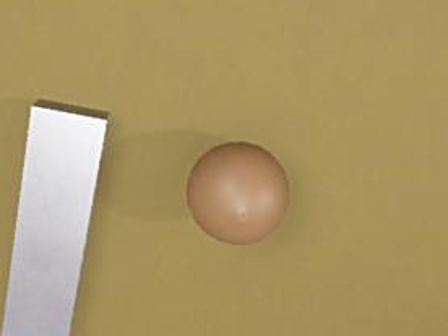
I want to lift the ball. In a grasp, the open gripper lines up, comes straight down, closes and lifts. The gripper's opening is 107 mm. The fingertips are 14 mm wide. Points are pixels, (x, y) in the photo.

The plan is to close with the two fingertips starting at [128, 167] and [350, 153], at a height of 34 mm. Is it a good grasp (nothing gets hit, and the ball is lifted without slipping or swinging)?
No.
